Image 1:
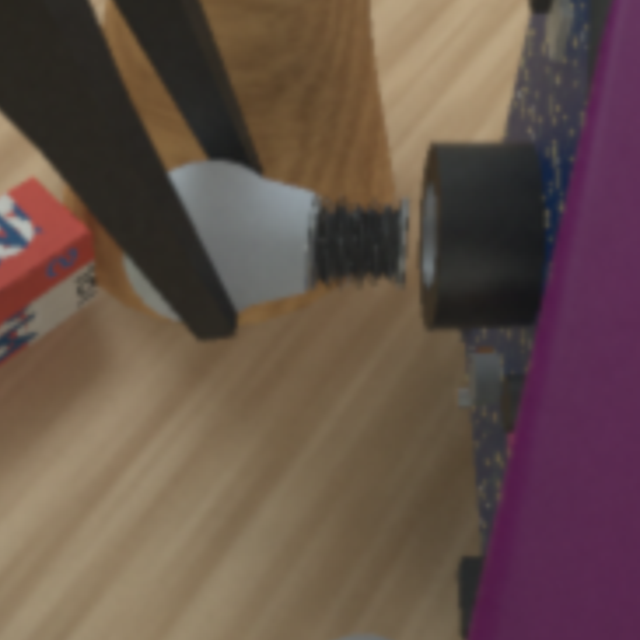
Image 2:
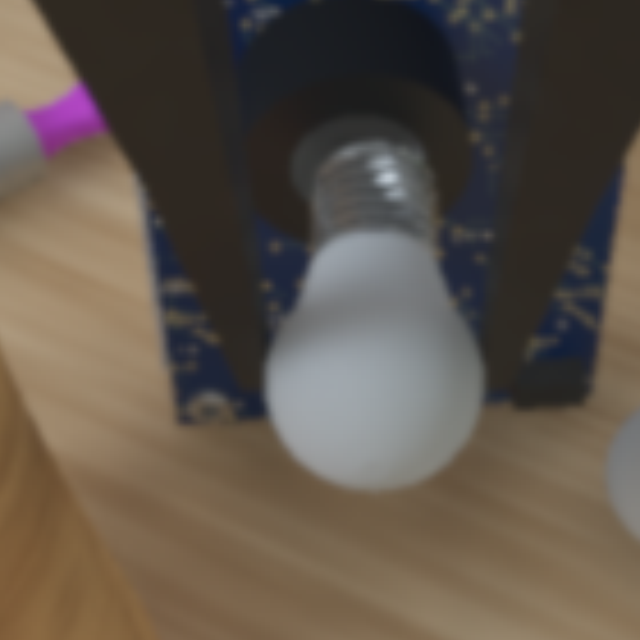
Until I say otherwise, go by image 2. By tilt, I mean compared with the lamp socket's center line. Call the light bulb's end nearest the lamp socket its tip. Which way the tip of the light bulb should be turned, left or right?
It should be turned to the left.
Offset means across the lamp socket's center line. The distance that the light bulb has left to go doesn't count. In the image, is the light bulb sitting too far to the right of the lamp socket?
Yes
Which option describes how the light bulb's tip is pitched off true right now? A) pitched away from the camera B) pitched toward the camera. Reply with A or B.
B
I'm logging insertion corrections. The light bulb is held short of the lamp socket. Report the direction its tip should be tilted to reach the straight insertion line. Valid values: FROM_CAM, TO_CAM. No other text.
FROM_CAM
